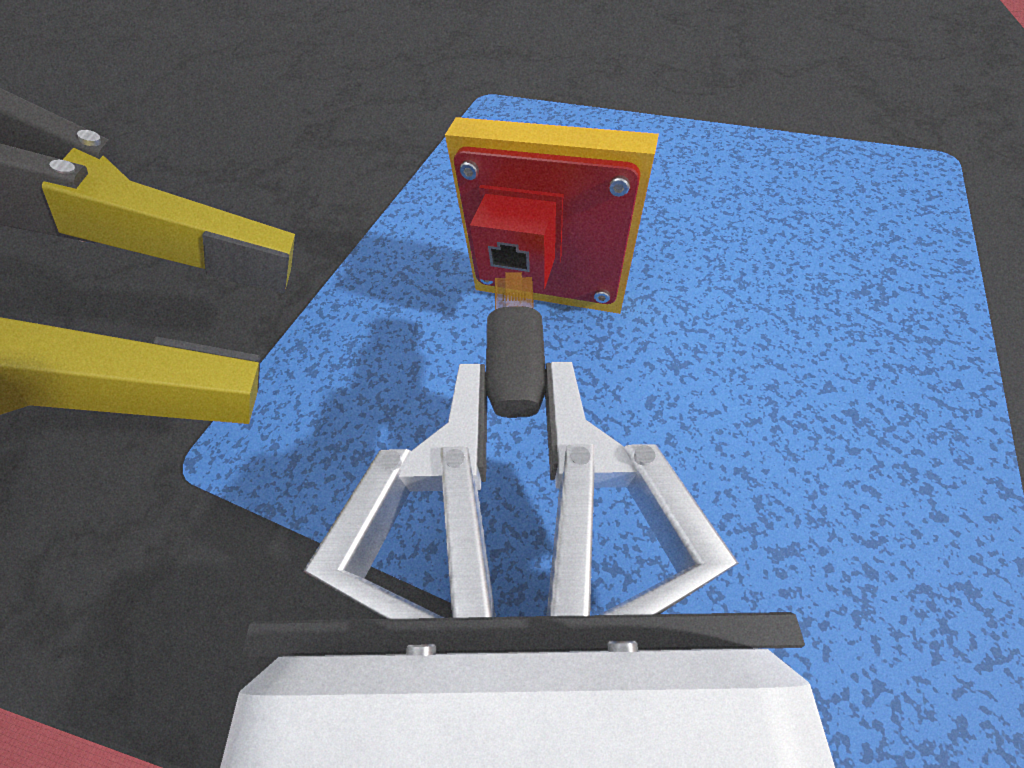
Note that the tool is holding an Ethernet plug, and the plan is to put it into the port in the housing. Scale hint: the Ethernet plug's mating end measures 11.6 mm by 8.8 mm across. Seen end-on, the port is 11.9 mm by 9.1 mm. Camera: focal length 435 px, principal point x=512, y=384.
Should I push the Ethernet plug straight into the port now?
No. Swing the Ethernet plug's rear end 16 degrees left and 5 degrees farther from the camera, pivoting on its tip. Turn it 3 degrees counterclockwise, as seen from its rear end. Shift the Ethernet plug 0.44 cm left. Then slide it straight in.
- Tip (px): x=513, y=284
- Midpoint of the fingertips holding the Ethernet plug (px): x=515, y=374
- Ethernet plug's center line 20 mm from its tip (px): x=514, y=334
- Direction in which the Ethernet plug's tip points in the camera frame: [-0.01, -0.86, 0.51]
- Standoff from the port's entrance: 0.93 cm
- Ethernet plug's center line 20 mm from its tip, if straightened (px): x=495, y=332
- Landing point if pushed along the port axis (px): x=521, y=264
